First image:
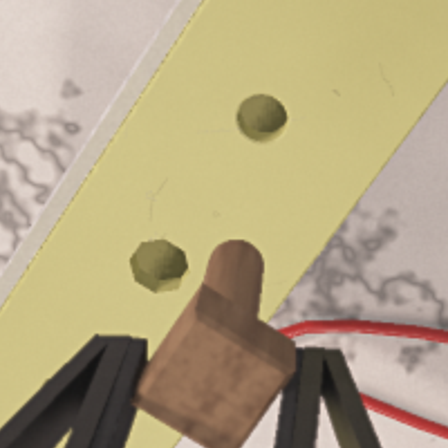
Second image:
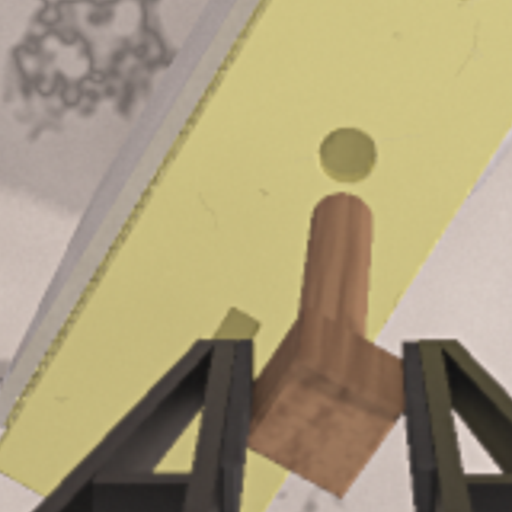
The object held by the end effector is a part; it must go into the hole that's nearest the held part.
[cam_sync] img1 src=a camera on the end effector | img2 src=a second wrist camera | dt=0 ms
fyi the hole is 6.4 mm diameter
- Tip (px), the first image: (236, 265)
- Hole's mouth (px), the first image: (262, 119)
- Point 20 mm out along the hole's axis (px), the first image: (247, 173)
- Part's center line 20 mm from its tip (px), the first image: (225, 323)
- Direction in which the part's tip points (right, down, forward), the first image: [-0.09, -0.26, 0.96]
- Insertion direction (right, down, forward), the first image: [-0.02, -0.41, 0.91]
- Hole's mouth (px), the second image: (346, 155)
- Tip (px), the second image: (342, 219)
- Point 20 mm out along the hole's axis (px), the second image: (348, 200)
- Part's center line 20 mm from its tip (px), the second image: (331, 321)
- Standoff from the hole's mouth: 39 mm
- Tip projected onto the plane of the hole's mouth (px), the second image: (339, 129)
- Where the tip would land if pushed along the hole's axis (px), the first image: (267, 141)
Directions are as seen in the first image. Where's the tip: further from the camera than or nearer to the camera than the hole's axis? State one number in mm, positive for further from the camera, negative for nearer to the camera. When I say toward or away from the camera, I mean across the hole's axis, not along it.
+3
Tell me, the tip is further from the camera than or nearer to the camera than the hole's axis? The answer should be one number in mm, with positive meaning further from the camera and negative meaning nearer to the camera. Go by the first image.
+3
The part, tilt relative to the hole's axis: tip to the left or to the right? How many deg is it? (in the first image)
Left, 1°
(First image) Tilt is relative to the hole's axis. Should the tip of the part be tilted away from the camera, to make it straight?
No
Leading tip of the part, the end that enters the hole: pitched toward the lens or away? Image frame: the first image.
Away
